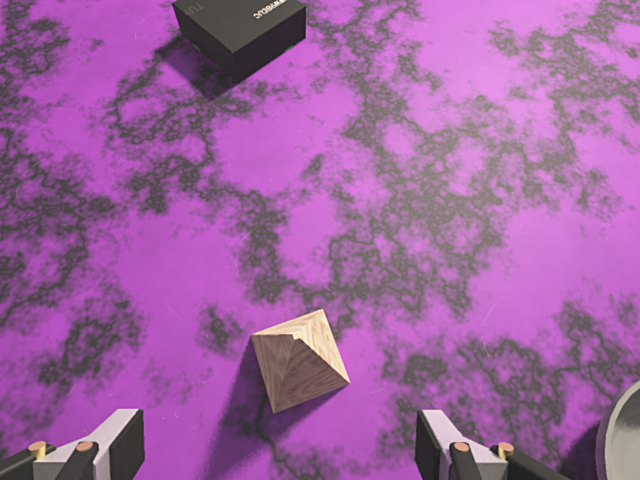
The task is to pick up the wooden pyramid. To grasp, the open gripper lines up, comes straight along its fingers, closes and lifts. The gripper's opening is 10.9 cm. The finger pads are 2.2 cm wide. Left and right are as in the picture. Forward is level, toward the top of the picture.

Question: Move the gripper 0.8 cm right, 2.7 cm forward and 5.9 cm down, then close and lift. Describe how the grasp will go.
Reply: It's held firmly, and lifts cleanly.
